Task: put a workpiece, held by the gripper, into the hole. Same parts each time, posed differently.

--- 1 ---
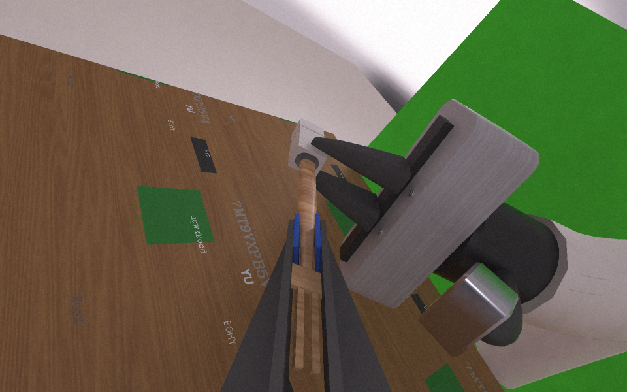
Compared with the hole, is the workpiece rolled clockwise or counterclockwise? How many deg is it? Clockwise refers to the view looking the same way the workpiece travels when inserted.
0.0°
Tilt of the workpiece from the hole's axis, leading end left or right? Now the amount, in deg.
0.0°
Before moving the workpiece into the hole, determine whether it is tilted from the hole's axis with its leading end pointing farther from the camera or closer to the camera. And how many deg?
Closer, 0.2°
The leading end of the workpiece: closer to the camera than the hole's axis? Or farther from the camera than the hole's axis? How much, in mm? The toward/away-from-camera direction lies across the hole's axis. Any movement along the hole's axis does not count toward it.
Closer, 0.2 mm
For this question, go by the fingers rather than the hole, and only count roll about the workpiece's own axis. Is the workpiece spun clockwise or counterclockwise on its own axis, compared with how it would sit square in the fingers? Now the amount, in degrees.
Clockwise, 26.9°
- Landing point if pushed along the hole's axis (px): (307, 161)

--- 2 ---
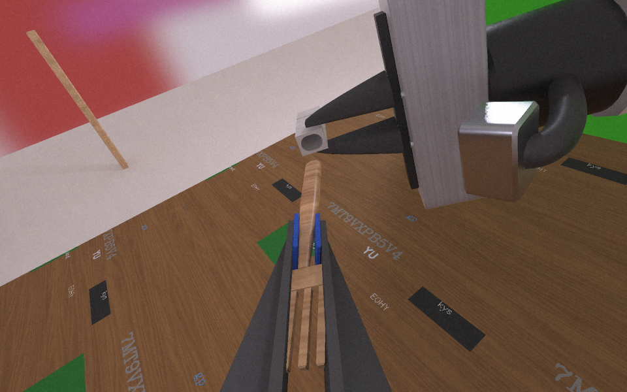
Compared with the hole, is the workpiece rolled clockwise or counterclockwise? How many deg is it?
Clockwise, 0.1°
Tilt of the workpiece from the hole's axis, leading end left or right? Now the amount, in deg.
Right, 3.2°
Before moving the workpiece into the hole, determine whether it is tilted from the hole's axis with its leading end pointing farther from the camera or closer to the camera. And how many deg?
Farther, 0.7°
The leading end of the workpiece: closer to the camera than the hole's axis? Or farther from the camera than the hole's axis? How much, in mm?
Farther, 1.6 mm
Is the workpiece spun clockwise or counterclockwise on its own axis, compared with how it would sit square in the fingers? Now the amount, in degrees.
Counterclockwise, 19.8°
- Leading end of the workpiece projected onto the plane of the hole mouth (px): (313, 144)

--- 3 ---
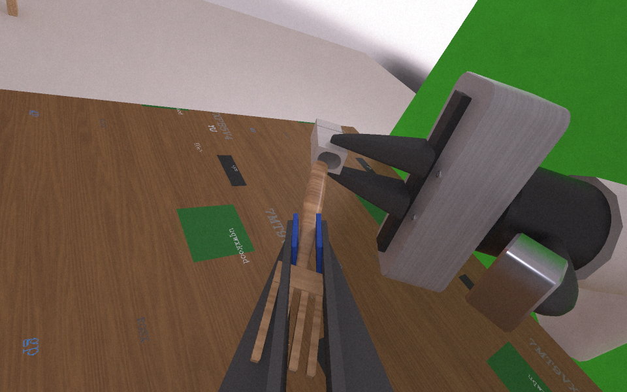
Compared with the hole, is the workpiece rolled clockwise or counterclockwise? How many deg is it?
Clockwise, 1.1°
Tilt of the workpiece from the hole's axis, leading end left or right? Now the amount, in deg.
Right, 6.5°
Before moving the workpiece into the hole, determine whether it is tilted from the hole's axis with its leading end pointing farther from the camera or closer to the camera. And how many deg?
Farther, 1.5°
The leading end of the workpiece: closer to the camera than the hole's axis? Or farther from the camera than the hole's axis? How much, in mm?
Closer, 0.8 mm
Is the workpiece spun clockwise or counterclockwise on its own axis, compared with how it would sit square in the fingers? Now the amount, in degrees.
Clockwise, 17.2°
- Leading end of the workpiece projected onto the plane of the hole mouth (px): (320, 160)

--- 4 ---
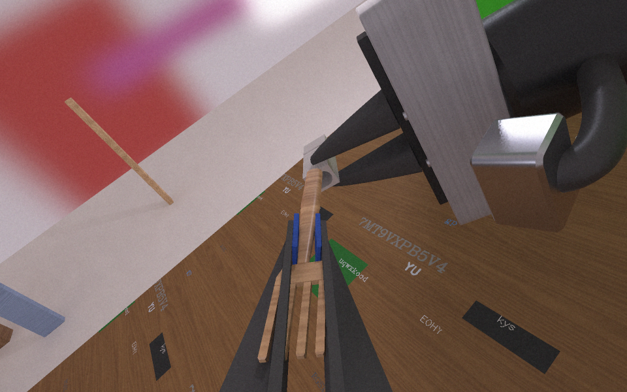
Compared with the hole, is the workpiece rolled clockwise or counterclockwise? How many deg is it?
Clockwise, 20.0°
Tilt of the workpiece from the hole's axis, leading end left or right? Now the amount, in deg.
Right, 3.5°
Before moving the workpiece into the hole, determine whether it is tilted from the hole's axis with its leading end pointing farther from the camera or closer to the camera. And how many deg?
Farther, 5.7°
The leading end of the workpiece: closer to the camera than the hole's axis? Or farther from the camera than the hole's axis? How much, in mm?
Closer, 9.8 mm
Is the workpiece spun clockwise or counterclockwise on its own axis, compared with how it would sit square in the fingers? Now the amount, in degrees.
Counterclockwise, 13.1°
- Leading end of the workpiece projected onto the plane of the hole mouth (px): (314, 167)
